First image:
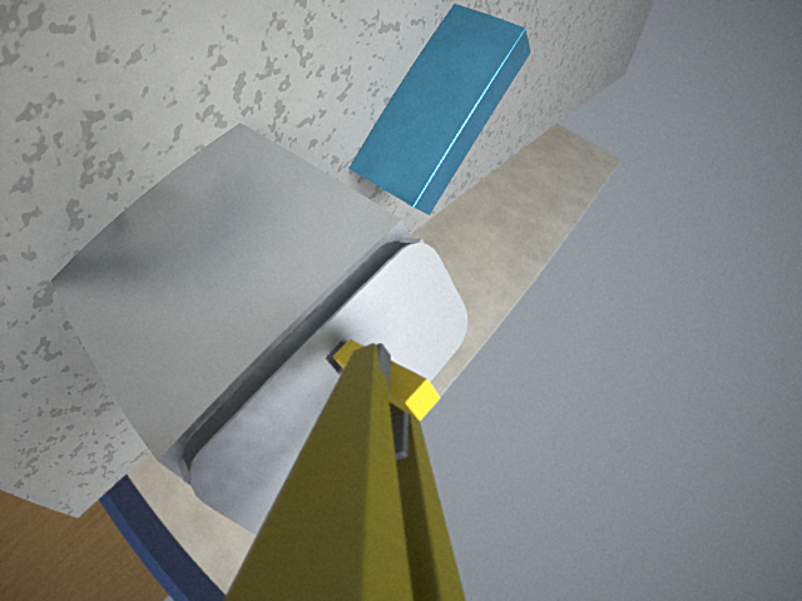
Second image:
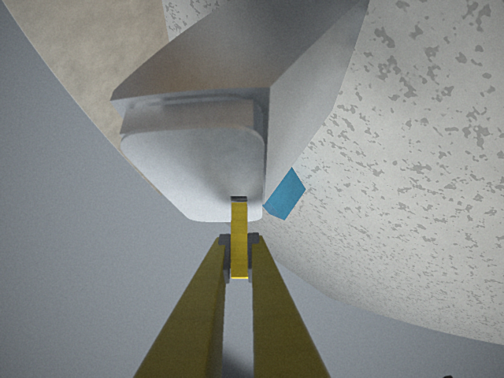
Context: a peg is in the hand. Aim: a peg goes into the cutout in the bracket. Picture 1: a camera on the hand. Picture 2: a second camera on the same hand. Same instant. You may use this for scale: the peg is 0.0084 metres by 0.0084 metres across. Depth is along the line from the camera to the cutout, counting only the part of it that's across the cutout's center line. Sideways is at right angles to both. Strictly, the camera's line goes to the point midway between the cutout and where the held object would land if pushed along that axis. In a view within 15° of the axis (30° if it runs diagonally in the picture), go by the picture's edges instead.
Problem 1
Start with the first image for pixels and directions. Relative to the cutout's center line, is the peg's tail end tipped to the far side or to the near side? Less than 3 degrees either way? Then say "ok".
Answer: ok
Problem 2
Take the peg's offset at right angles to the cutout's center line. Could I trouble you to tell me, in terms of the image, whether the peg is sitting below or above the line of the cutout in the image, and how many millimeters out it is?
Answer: Above, 1 mm
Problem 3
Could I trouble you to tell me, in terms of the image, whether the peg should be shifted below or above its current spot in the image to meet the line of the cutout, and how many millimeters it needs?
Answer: Below, 1 mm
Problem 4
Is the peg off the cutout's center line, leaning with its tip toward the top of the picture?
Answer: Yes
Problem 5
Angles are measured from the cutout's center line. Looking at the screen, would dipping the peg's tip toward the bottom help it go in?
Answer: Yes
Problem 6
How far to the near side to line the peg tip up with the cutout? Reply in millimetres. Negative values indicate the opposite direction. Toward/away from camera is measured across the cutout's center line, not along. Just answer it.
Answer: 0
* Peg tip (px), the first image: (348, 356)
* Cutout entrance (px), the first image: (341, 357)
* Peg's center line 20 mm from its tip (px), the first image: (381, 376)
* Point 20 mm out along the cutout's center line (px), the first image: (375, 375)
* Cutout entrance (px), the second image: (238, 198)
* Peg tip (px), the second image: (239, 204)
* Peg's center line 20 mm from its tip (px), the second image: (239, 240)
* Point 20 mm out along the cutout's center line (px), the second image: (238, 235)
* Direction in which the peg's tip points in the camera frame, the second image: [-0.02, -0.92, 0.39]
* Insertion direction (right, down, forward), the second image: [-0.01, -0.94, 0.35]
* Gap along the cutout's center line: 3 mm
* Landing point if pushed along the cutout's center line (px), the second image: (239, 199)
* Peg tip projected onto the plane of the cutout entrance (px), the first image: (343, 353)
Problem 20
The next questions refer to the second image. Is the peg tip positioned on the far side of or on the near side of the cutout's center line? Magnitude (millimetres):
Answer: 1 mm to the far side
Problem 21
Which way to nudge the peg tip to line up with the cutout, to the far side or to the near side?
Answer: Near side
